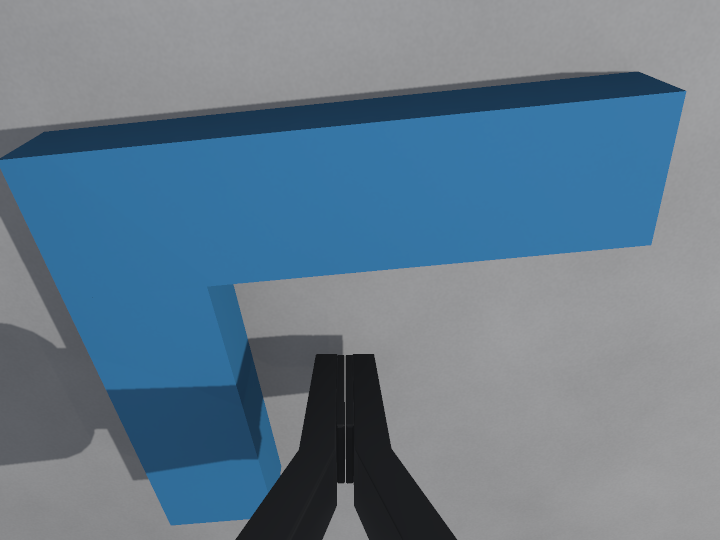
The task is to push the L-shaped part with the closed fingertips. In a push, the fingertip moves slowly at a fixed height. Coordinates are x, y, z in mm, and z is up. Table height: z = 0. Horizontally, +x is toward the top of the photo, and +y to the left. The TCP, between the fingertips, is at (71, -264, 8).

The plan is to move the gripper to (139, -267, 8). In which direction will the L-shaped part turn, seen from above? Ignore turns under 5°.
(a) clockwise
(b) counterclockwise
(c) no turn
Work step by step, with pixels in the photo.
The push goes from (345, 382) to (354, 99).
In the photo, it goes mostly up.
The center of mass is at (276, 284).
The push's line passes right of the center of mass.
Pushing up, right of the center of mass, turns it counterclockwise.
Answer: b
